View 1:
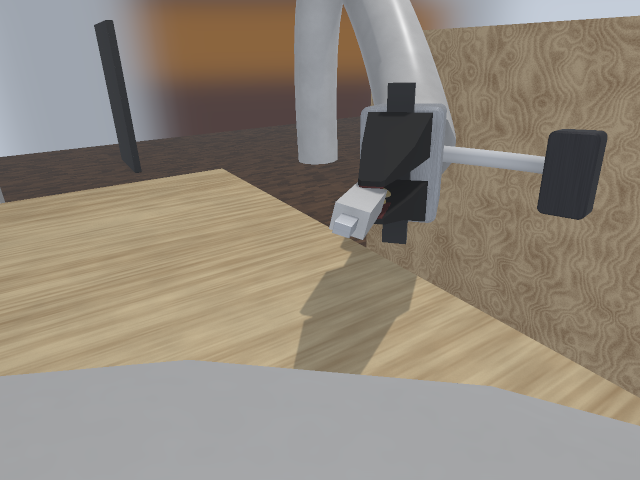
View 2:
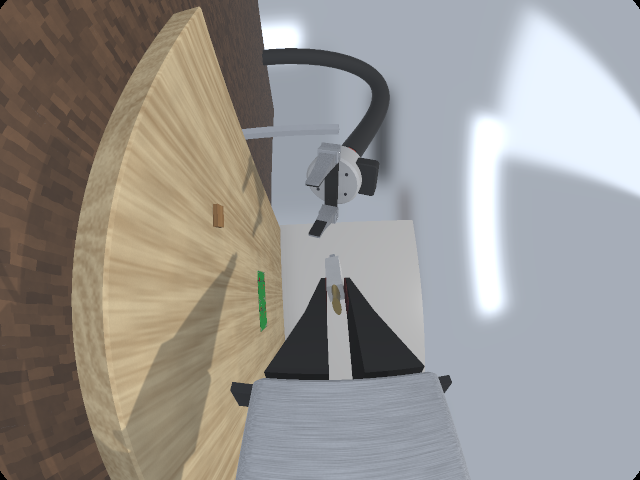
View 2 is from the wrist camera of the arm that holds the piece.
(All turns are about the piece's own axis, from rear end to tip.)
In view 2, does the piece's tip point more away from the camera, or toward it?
away

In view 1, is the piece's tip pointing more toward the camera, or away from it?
toward

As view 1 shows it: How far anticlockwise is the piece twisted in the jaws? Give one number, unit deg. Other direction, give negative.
-14
